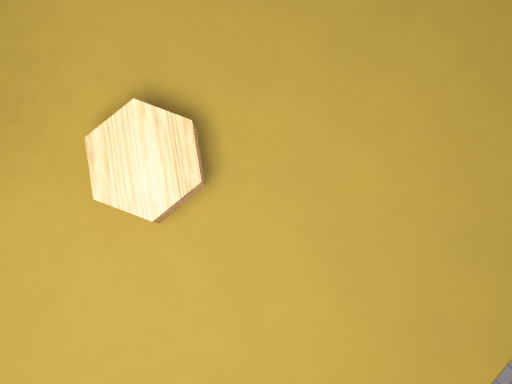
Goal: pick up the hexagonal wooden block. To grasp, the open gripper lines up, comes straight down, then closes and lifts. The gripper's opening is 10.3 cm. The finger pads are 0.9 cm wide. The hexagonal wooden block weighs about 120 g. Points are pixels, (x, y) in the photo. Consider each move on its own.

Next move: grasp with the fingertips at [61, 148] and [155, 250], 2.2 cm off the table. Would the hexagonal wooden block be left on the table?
Yes.

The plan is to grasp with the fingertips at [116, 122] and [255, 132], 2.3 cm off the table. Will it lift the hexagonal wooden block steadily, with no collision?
No.

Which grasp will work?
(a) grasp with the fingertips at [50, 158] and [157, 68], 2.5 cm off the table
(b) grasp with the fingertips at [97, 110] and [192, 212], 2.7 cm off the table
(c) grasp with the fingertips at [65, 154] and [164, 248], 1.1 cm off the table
(b)

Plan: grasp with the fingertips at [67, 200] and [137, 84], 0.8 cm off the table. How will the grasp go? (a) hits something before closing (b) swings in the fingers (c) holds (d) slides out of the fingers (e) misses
d

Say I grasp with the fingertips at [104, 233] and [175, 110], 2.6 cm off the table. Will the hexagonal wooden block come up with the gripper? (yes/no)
yes

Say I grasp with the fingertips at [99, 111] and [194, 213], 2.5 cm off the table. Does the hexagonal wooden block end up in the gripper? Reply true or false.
true

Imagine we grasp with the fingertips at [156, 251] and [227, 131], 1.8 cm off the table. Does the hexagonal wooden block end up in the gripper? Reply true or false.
false

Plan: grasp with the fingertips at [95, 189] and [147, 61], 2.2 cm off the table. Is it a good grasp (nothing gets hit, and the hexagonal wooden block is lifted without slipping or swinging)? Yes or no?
No
